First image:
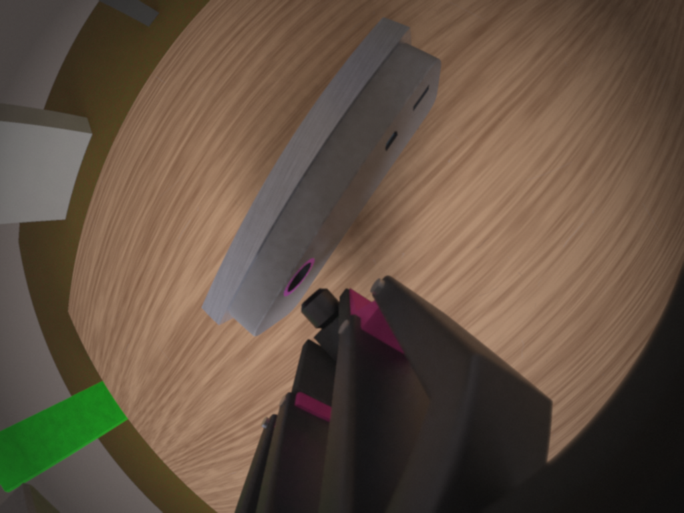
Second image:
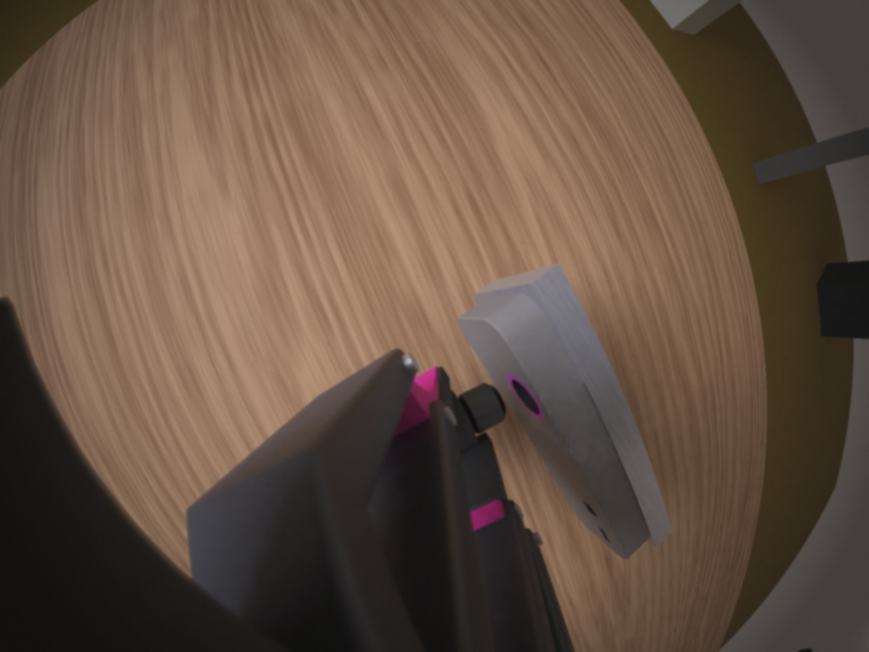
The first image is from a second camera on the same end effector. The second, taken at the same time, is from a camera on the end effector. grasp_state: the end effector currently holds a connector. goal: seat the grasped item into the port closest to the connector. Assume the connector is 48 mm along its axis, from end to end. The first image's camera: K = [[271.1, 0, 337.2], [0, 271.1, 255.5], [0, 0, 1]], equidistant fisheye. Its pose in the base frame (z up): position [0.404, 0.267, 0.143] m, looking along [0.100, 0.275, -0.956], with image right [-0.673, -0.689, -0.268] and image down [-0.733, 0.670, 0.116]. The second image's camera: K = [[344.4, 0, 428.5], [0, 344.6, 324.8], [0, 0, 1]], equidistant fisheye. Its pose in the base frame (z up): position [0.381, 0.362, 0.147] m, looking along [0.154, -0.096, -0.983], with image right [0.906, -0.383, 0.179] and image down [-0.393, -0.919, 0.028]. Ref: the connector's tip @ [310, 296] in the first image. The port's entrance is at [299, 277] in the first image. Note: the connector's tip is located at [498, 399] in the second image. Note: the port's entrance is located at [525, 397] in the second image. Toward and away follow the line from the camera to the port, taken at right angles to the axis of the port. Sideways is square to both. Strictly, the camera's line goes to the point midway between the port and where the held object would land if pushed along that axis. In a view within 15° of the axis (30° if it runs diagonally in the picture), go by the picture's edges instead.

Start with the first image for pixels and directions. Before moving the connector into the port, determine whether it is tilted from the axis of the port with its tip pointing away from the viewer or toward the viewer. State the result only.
Toward
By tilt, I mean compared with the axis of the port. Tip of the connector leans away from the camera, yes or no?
No
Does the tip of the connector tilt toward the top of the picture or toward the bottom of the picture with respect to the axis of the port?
Up
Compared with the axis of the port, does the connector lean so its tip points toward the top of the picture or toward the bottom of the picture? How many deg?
10 degrees up
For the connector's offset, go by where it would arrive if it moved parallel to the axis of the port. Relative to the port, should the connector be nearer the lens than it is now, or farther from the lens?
Nearer
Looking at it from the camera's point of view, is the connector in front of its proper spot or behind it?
behind
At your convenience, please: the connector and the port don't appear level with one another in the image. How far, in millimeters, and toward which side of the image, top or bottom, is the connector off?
Toward the bottom, 3.4 mm
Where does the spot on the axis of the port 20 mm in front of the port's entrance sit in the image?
[337, 306]
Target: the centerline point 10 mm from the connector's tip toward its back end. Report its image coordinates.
[326, 313]
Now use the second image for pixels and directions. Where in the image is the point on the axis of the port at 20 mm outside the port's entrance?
[480, 431]
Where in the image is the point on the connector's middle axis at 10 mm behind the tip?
[473, 412]
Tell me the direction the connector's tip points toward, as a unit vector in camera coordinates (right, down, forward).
[0.91, -0.39, 0.16]
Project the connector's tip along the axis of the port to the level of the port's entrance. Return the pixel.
[516, 385]
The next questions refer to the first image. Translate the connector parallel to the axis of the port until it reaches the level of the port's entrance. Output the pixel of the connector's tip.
[296, 284]
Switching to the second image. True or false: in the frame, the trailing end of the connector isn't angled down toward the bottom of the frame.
True
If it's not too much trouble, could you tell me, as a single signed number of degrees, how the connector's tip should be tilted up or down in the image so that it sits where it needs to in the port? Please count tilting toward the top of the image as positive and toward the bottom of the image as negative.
+10°
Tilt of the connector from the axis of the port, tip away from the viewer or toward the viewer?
Away
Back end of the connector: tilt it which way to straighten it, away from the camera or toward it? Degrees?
Away from the camera, 5°
